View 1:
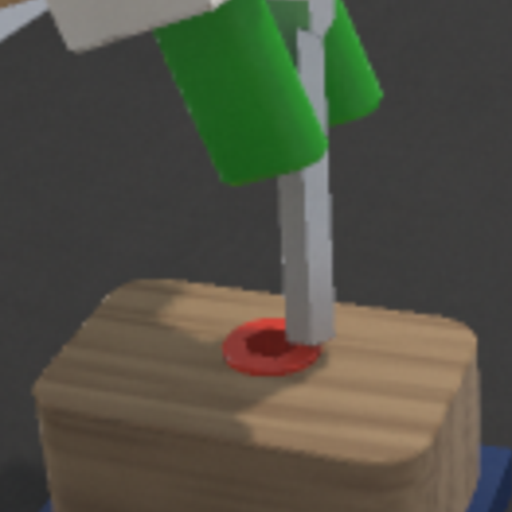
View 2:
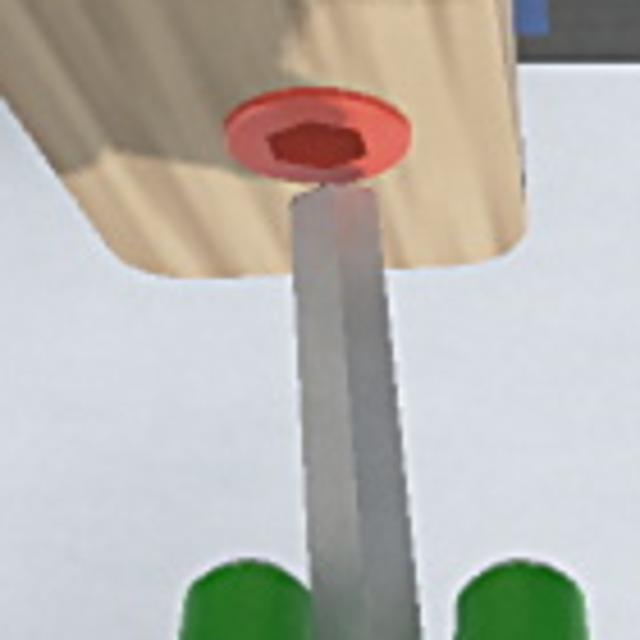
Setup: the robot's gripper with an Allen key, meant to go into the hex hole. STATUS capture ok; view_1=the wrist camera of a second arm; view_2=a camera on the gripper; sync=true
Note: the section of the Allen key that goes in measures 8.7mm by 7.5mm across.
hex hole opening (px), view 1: x=271, y=342
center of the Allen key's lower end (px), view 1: x=310, y=336
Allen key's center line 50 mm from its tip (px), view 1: x=296, y=28
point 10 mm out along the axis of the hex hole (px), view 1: x=267, y=288
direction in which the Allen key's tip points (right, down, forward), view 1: [0.02, 0.96, 0.28]
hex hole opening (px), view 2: x=317, y=146
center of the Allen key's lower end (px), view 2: x=333, y=202
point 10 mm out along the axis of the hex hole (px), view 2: x=312, y=266
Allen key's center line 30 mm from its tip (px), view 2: x=364, y=609
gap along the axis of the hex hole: 2.0 mm
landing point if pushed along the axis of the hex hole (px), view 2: x=333, y=179
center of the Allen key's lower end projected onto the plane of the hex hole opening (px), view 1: x=311, y=347
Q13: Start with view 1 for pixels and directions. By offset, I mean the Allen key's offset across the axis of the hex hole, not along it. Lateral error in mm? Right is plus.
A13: 6.1 mm
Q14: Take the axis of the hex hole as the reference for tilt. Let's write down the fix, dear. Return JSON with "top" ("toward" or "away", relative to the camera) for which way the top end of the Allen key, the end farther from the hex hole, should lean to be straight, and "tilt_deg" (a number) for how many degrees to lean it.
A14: {"top": "toward", "tilt_deg": 7}
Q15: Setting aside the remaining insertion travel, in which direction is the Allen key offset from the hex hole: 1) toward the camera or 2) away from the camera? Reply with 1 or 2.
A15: 1
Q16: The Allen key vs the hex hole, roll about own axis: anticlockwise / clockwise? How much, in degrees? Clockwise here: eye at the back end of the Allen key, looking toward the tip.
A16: clockwise, 8°
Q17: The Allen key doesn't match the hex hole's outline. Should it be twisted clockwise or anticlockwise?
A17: anticlockwise
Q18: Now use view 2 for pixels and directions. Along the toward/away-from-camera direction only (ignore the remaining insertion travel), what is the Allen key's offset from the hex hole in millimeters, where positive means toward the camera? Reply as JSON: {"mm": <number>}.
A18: {"mm": -6.3}
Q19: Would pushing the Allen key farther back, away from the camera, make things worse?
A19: Yes
